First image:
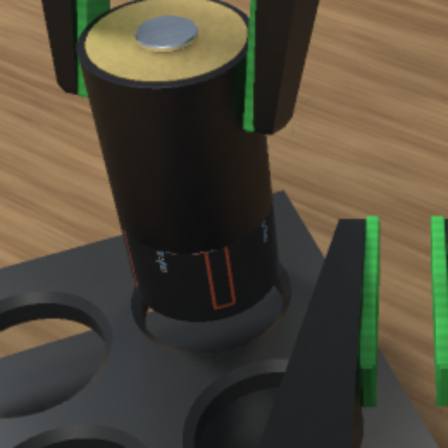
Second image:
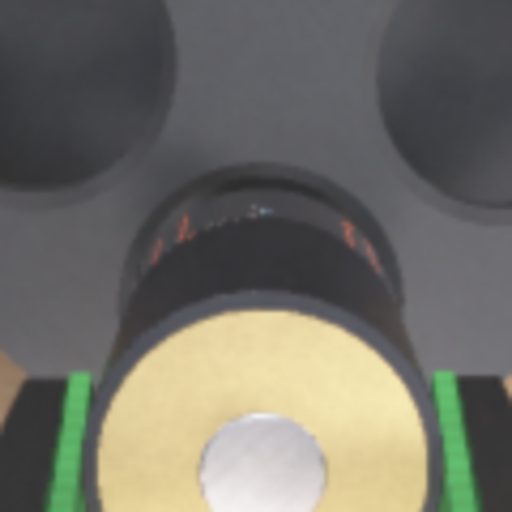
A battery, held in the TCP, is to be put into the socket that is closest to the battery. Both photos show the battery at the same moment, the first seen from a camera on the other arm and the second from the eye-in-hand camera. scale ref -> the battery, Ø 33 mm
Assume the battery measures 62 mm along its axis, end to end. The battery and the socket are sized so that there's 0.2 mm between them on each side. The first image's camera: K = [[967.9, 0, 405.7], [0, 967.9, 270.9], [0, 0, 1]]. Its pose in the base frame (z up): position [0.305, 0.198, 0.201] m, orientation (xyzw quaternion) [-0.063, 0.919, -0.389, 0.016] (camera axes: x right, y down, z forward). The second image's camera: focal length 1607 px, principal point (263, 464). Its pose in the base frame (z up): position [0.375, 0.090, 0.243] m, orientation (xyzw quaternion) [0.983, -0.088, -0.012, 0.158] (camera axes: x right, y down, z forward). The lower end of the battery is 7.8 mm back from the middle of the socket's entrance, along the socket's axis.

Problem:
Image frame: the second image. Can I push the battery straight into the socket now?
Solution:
Yes. It's lined up and straight, so slide it straight in.
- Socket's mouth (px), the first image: (212, 294)
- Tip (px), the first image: (207, 270)
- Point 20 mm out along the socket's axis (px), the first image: (201, 231)
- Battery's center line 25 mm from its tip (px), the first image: (193, 186)
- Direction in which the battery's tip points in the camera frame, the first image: [-0.02, 0.71, 0.70]
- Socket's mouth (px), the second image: (261, 306)
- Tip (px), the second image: (261, 319)
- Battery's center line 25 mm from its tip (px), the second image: (262, 370)
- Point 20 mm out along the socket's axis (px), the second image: (261, 343)
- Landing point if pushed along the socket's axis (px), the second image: (261, 306)
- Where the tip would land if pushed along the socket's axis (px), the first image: (211, 294)
